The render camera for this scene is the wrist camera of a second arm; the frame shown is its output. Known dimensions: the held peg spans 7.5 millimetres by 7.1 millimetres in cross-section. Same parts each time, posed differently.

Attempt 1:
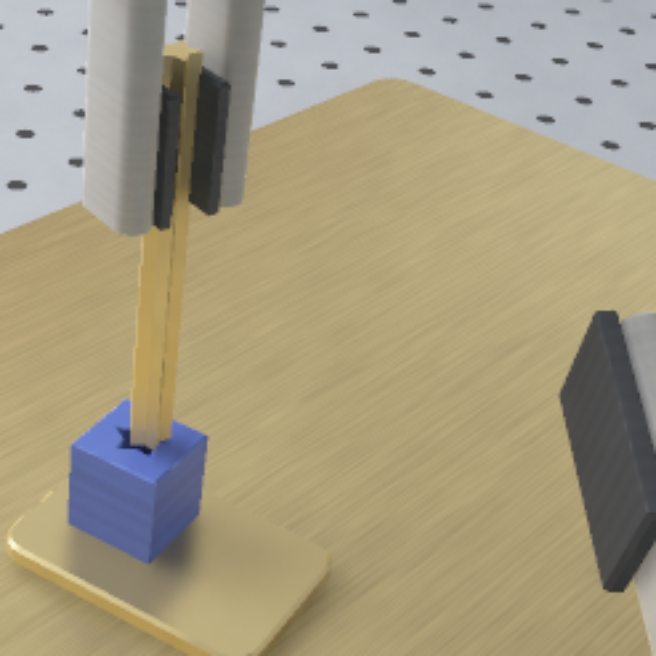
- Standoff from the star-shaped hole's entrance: 0.001 m

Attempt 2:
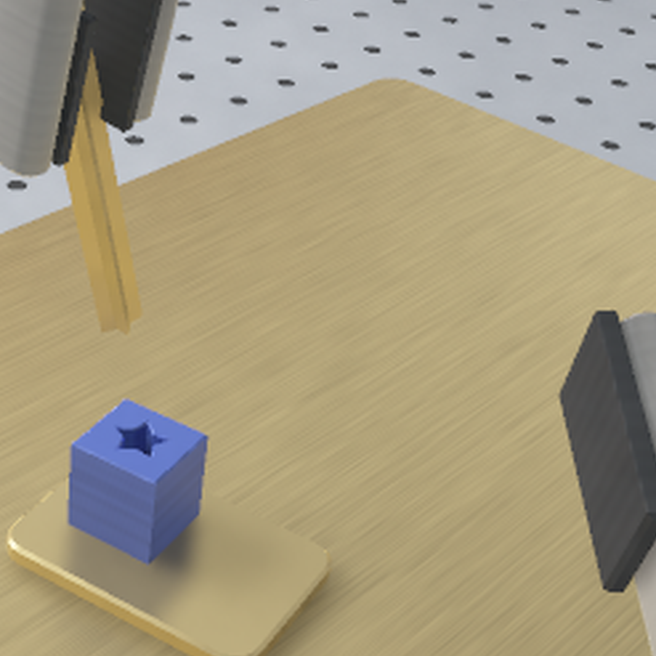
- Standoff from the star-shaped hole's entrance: 0.023 m

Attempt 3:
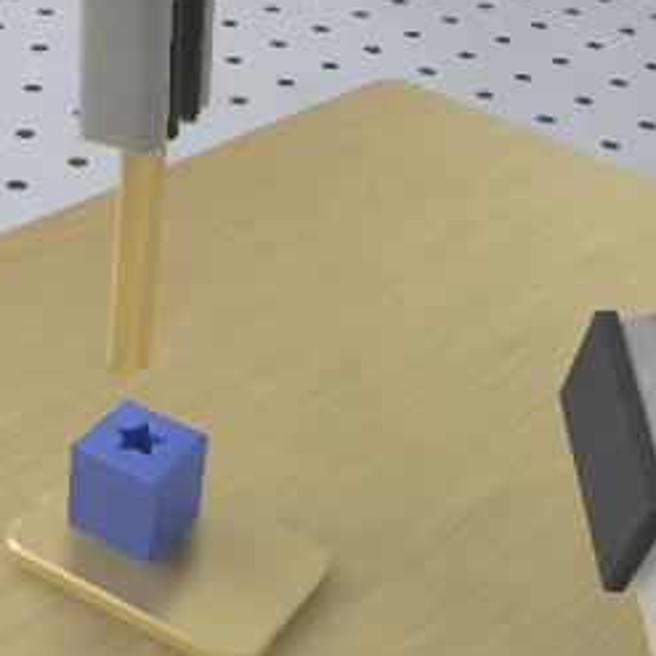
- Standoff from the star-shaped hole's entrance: 0.012 m

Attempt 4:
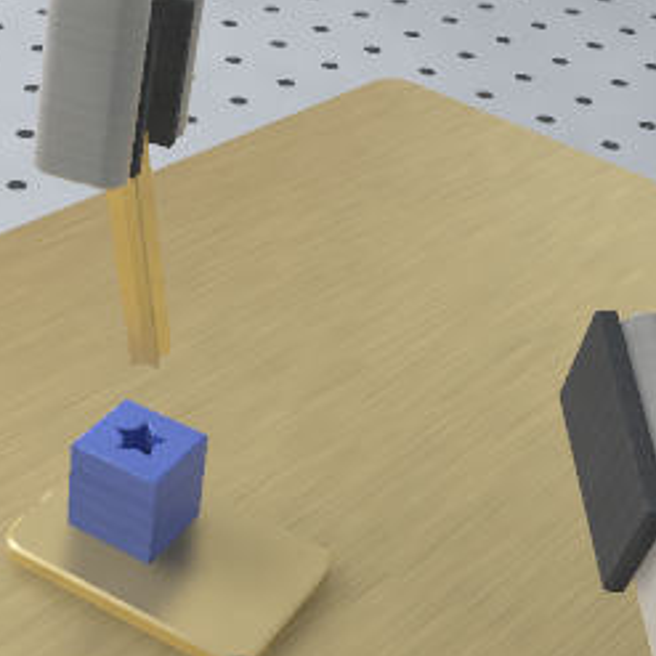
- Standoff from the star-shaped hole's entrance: 0.015 m

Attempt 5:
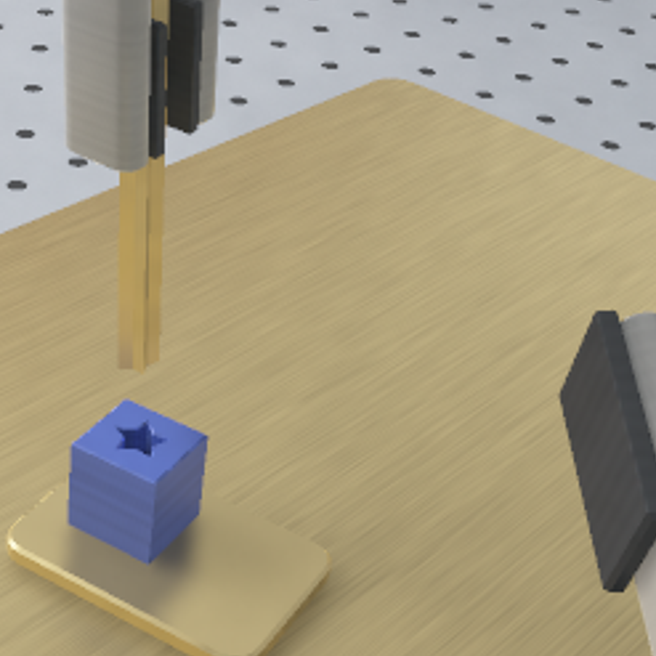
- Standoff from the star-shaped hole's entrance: 0.010 m

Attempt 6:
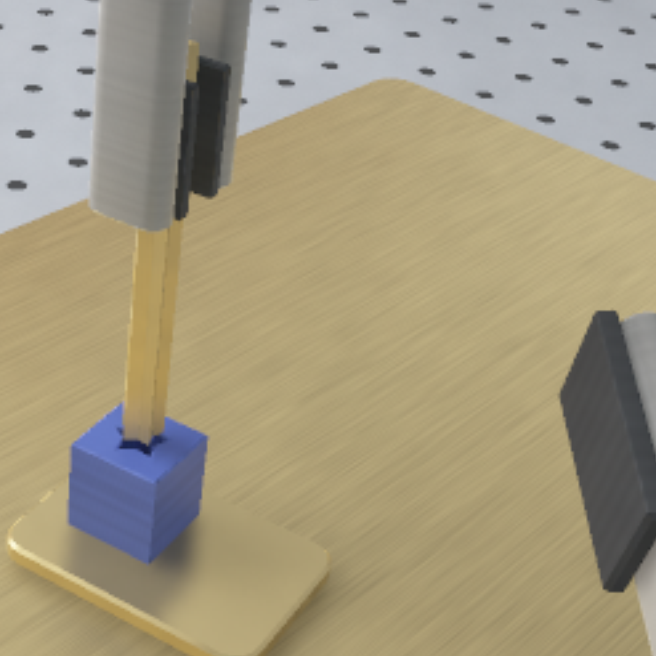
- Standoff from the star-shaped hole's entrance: 0.001 m

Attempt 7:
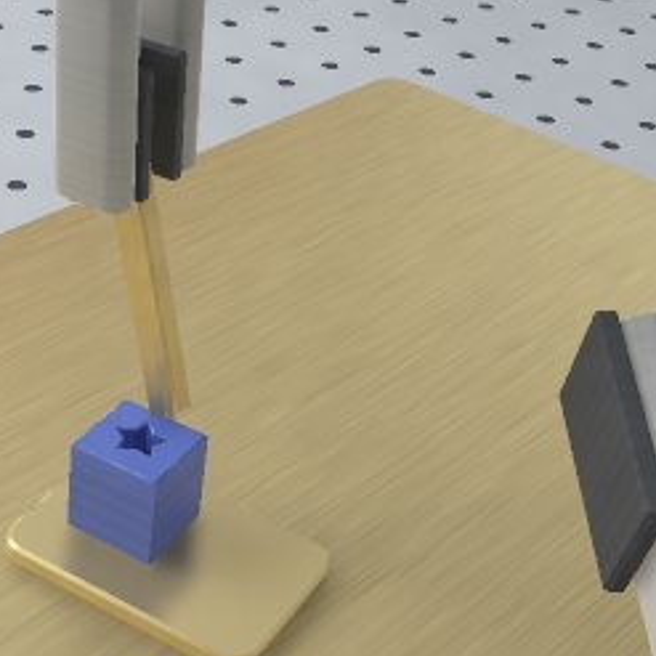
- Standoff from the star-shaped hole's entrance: 0.001 m

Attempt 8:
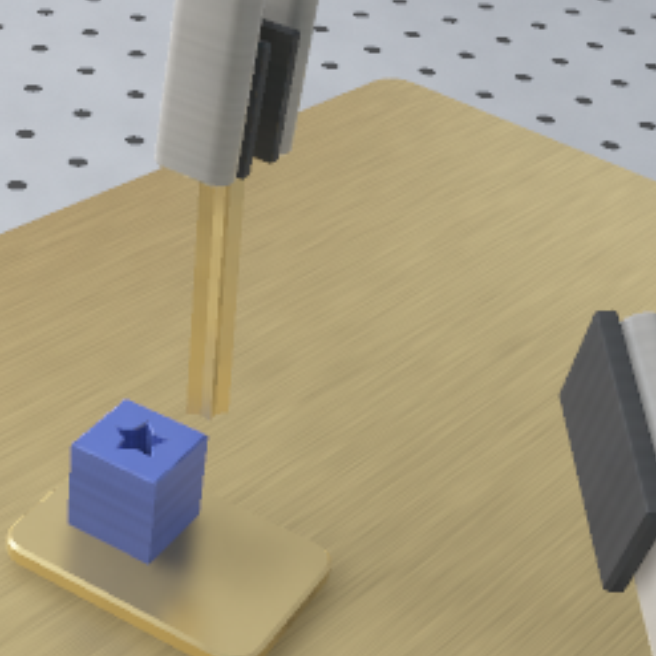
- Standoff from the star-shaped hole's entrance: 0.004 m
